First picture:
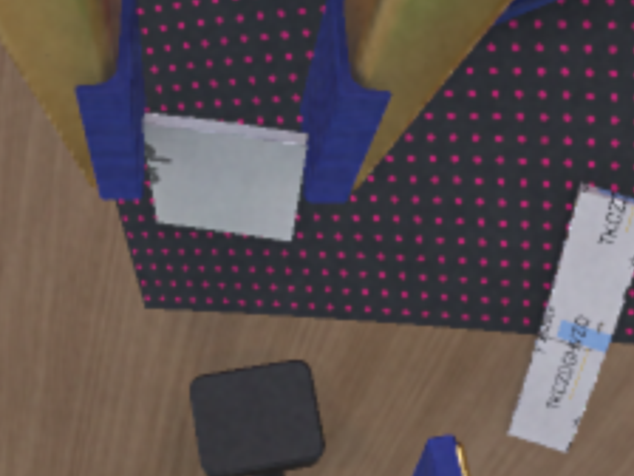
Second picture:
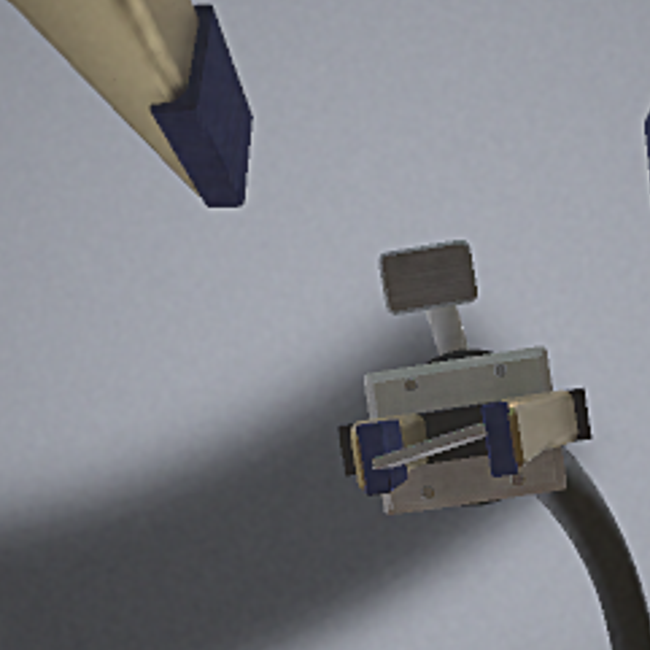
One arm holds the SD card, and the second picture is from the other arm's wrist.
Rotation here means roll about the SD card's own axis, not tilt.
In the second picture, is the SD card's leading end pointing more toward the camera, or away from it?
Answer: Toward

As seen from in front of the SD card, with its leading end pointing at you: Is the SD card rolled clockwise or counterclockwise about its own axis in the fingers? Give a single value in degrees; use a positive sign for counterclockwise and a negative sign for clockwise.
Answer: +10

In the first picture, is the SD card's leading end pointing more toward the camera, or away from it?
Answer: Away
